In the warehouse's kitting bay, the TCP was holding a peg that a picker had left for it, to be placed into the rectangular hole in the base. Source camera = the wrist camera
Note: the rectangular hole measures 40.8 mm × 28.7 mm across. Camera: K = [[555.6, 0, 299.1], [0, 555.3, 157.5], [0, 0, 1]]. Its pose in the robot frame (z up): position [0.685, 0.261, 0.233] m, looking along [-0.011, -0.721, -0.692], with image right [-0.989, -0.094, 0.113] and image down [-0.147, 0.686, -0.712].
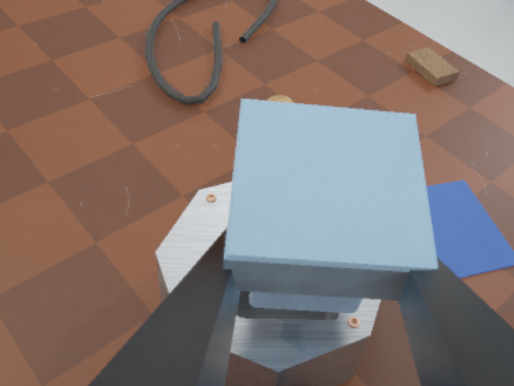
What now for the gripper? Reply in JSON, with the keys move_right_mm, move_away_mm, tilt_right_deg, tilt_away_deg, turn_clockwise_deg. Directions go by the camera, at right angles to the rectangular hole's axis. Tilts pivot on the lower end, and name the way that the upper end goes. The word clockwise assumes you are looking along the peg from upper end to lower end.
{"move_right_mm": -5.8, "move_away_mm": 3.1, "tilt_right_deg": -1, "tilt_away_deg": 8, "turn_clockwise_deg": -2}
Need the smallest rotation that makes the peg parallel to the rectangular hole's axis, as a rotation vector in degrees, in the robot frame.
[8, 1, 0]
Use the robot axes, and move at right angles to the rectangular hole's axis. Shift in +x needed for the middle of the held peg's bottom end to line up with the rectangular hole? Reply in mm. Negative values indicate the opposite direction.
5.6
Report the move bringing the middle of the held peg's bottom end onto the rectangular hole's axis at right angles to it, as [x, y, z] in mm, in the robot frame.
[5.6, -3.5, 0.0]
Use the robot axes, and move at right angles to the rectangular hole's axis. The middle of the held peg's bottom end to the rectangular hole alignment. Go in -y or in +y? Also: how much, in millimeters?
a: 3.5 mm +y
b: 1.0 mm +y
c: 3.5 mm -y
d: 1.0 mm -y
c
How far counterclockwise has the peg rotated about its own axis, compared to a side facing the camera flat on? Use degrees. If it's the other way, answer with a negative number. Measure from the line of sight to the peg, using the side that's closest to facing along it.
14
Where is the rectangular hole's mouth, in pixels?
[287, 287]
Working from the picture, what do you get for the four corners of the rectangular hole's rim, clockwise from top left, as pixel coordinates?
[238, 256], [333, 259], [339, 320], [235, 318]
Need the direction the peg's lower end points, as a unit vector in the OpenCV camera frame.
[-0.11, 0.60, 0.79]
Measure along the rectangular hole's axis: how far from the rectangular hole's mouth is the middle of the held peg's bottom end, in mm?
14.6 mm
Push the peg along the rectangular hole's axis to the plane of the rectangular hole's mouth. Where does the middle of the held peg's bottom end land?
[299, 296]
